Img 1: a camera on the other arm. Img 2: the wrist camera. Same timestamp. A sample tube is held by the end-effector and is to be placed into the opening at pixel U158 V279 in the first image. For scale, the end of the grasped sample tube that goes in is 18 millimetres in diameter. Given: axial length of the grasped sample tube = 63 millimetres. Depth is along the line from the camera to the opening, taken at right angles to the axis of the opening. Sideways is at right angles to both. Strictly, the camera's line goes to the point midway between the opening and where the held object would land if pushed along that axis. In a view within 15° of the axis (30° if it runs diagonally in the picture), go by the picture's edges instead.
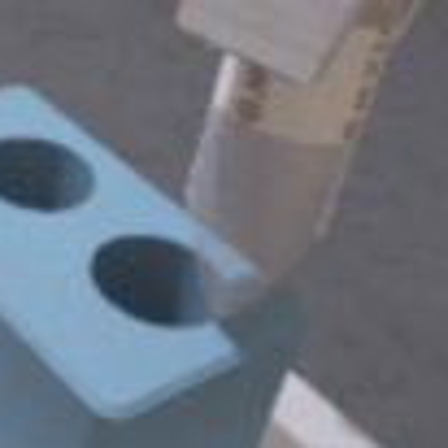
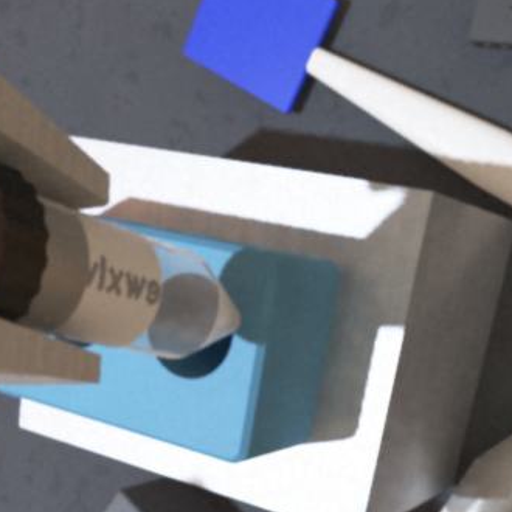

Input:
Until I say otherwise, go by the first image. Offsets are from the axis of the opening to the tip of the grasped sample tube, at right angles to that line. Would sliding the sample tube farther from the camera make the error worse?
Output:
No

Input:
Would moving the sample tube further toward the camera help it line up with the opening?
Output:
No

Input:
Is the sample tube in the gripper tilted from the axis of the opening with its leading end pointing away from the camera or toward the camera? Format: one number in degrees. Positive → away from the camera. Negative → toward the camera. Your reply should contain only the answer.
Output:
-10

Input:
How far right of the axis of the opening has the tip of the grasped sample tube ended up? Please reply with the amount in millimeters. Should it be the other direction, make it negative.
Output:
9.5
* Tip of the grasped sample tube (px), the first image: [222, 308]
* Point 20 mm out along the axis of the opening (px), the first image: [190, 170]
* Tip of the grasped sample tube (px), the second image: [230, 320]
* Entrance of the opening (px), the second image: [189, 326]
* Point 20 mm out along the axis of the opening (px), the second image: [124, 328]
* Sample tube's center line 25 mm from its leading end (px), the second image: [141, 295]
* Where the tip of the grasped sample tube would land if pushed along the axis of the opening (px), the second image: [233, 320]
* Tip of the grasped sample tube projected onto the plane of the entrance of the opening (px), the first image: [221, 313]

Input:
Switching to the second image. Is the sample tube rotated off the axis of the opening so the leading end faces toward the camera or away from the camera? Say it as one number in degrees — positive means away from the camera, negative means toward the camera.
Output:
-4

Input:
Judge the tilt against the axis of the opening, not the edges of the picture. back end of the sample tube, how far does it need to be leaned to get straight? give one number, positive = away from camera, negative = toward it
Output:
-4°

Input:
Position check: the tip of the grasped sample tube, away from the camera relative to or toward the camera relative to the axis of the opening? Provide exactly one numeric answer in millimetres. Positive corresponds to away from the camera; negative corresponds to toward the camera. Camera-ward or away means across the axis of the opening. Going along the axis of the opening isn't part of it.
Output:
-9.8
